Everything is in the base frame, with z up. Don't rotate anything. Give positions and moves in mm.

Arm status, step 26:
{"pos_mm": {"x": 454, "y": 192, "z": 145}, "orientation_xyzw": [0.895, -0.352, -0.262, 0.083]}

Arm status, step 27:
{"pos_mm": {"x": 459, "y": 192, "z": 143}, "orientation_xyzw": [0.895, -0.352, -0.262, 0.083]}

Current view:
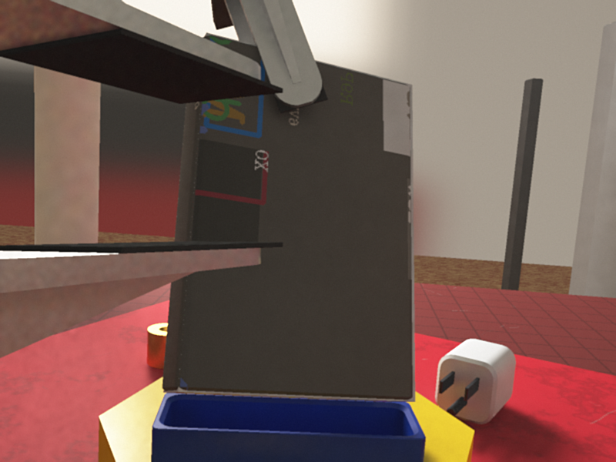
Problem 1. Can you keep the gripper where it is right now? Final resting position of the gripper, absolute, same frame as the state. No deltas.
{"x": 459, "y": 192, "z": 143}
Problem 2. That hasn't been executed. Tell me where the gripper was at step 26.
{"x": 454, "y": 192, "z": 145}
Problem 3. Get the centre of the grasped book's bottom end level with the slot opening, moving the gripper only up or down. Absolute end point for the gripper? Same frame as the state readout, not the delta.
{"x": 459, "y": 192, "z": 131}
